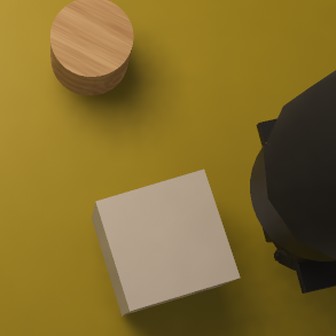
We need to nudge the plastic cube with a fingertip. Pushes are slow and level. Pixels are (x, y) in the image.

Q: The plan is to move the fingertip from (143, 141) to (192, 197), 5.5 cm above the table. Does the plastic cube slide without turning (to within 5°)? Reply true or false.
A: false
